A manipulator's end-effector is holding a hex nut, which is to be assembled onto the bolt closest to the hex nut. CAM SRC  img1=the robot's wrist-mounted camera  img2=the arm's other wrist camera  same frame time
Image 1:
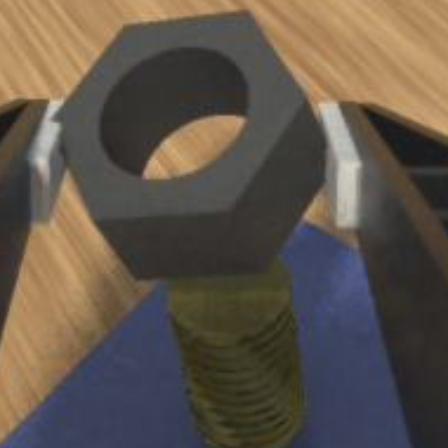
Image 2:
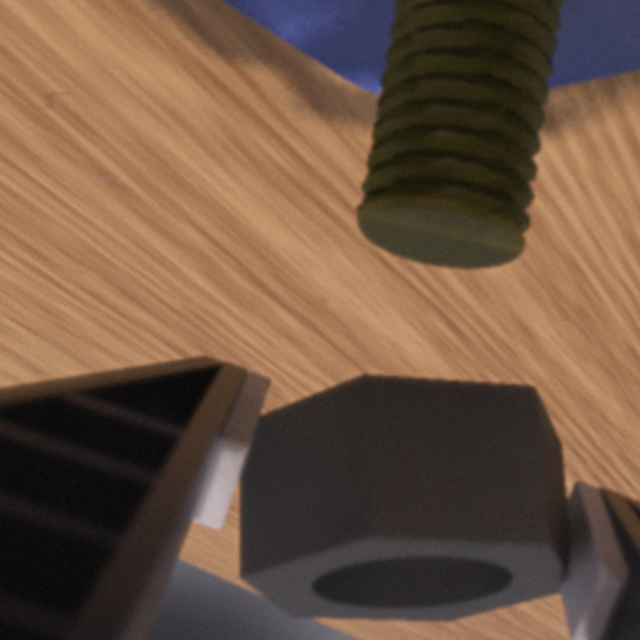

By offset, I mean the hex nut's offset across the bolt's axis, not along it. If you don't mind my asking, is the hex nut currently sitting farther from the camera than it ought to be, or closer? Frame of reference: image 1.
farther
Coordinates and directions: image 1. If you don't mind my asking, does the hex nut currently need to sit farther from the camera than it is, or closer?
closer
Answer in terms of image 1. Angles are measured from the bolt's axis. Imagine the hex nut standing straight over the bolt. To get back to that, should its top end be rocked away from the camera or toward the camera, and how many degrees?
Away from the camera, 7 degrees.
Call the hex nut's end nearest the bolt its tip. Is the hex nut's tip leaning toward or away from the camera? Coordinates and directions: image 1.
It's leaning away from the camera.
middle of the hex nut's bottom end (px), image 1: [210, 177]
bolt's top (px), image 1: [226, 281]
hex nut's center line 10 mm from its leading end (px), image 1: [173, 111]
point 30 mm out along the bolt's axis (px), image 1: [184, 44]
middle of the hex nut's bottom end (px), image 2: [404, 431]
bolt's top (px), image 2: [439, 239]
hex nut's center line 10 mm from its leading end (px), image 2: [412, 580]
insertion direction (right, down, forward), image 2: [0.17, -0.93, 0.31]
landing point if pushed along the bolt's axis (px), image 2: [435, 245]
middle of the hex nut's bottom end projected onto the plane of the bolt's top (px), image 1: [227, 271]
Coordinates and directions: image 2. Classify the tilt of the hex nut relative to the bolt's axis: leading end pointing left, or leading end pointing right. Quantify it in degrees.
12° left
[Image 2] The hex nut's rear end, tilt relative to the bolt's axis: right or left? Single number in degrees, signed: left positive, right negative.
-12
